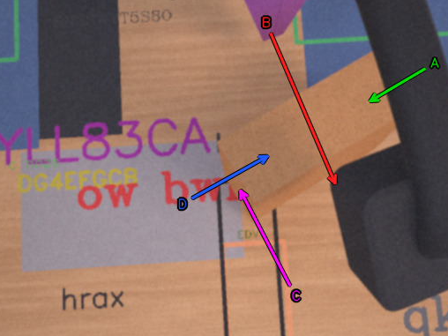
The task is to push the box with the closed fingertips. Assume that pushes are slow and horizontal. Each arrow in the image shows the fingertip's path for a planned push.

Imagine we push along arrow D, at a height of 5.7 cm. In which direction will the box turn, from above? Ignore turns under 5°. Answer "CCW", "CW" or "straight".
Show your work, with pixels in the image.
The push goes from (192, 198) to (267, 156).
In the image, it goes mostly right.
The center of mass is at (308, 145). Projected to the push's height, it's at (316, 129).
The push's line passes through the center of mass.
Pushing right, through the center of mass, slides it with almost no turn.
Answer: straight
